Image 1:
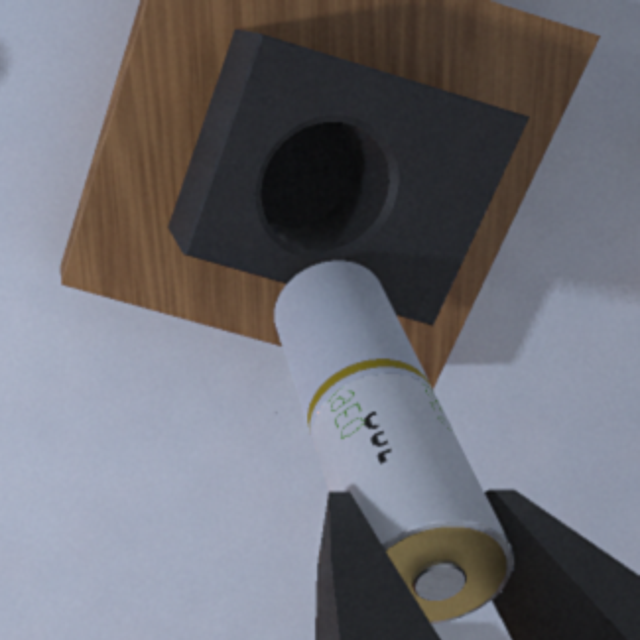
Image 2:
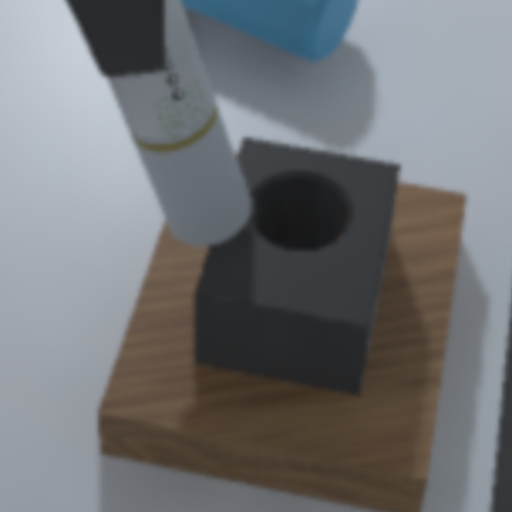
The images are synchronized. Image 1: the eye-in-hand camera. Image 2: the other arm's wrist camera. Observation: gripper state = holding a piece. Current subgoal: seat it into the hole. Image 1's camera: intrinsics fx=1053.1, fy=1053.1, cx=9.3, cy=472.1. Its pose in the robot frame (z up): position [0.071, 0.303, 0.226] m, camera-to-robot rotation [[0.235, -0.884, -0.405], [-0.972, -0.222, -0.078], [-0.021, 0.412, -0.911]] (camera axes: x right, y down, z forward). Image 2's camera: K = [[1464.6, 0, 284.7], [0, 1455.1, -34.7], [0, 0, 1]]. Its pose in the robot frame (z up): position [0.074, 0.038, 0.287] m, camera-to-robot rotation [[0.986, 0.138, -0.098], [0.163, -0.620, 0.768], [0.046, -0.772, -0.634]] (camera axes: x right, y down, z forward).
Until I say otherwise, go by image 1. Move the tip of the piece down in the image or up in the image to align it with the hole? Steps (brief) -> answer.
Tip at (328, 307), hole at (326, 189)
Gap along the axis ≈ 2.3 mm
Pushed straight in, it lands at (324, 304)
Its miss has a component of 115.8 px down in the image
Scale that way ≈ 5.93 px/mm
Offset = 115.8 / 5.93 = 19.5 mm
=> Up
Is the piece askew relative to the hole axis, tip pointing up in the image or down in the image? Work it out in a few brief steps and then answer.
Tip at (328, 307)
50 mm back along its center line: (405, 497)
If it were straight, that would be at (427, 412)
The difference has a component of 91.4 px down in the image
At about 7.08 px/mm, that's 91.4 / 7.08 = 12.9 mm
Its tail end leans asin(12.9 / 50) = 15° that way, so its tip points up in the image
=> Up
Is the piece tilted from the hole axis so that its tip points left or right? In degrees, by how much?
0 deg
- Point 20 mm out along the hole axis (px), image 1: (360, 211)
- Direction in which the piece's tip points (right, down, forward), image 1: [0.03, -0.63, 0.77]
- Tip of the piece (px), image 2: (210, 212)
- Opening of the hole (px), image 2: (299, 210)
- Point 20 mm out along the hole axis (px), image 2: (305, 146)
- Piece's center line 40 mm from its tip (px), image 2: (159, 82)
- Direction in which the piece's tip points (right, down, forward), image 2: [0.21, 0.75, 0.63]
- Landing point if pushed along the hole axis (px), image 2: (209, 219)
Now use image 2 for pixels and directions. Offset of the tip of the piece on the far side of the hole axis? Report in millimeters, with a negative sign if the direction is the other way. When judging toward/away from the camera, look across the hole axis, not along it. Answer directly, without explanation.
-3.9
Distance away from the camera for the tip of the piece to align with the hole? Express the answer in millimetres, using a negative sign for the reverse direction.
3.9
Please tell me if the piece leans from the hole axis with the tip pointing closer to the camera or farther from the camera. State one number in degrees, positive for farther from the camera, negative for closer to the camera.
1
